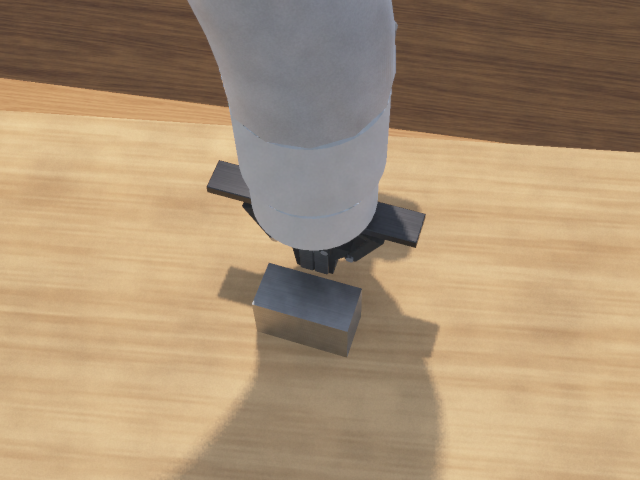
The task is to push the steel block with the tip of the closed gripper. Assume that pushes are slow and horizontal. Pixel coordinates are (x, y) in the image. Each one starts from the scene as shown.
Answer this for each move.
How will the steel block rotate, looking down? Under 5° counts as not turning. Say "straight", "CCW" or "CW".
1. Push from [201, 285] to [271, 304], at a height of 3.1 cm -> CCW
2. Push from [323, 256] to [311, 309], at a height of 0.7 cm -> straight
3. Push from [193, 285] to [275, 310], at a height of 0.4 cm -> straight
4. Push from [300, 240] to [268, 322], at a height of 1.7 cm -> CCW
